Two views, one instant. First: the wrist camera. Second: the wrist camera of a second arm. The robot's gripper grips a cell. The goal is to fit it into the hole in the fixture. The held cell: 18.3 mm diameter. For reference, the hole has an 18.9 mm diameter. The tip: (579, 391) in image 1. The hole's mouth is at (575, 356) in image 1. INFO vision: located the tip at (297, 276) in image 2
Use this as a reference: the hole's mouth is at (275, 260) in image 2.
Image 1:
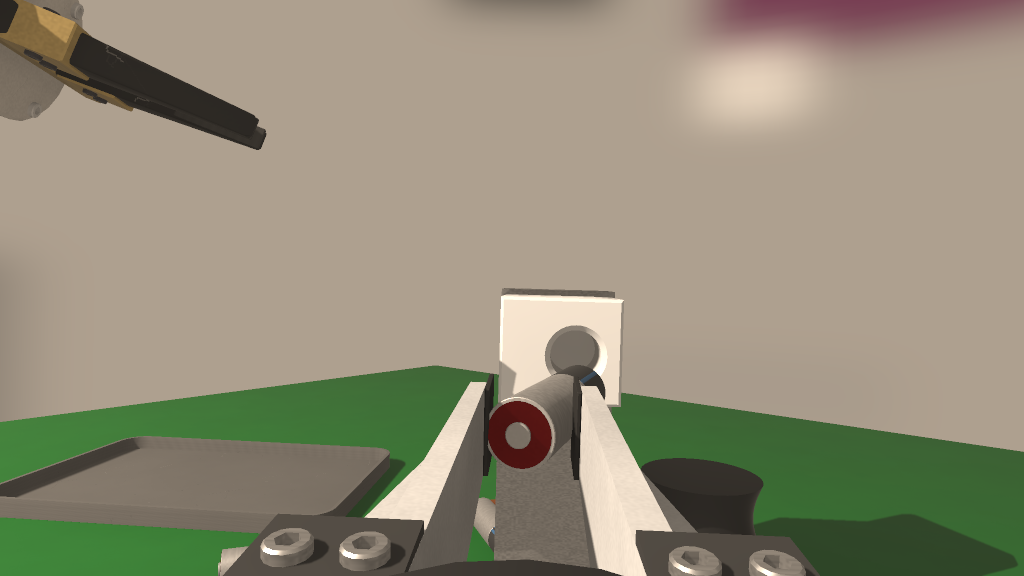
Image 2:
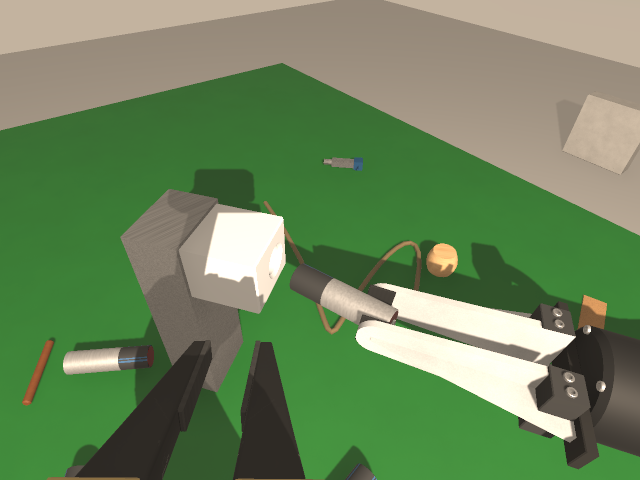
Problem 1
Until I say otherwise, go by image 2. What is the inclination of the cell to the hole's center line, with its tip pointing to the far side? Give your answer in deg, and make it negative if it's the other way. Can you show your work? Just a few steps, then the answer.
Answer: If it were straight, the cell would be seen about 77° from end-on
It's seen about 66° from end-on
Its tail end leans 77 - 66 = 11° to the near side, so its tip points to the far side
=> 11
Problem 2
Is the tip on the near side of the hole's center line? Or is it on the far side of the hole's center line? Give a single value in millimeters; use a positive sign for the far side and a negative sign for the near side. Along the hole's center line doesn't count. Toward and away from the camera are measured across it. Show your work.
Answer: Tip at (297, 276), hole at (275, 260)
Gap along the axis ≈ 13.9 mm
Pushed straight in, it lands at (277, 271)
Its miss has a component of 3.7 px to the far side
Scale that way ≈ 0.46 px/mm
Offset = 3.7 / 0.46 = 8.0 mm
=> 8.0
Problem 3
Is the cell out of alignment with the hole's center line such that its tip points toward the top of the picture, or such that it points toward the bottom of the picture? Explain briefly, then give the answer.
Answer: Tip at (297, 276)
50 mm back along its center line: (368, 312)
If it were straight, that would be at (376, 294)
The difference has a component of 18.6 px toward the bottom of the picture
At about 1.71 px/mm, that's 18.6 / 1.71 = 10.9 mm
Its tail end leans asin(10.9 / 50) = 13° that way, so its tip points toward the top of the picture
=> Up
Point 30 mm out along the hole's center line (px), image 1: (582, 367)
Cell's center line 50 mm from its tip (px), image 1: (536, 422)
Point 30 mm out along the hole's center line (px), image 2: (322, 271)
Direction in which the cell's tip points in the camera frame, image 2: [-0.83, -0.38, 0.40]
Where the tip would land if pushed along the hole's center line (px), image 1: (576, 384)
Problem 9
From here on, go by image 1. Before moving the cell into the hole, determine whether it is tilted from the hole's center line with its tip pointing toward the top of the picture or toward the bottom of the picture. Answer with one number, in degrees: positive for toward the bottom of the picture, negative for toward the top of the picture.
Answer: 0
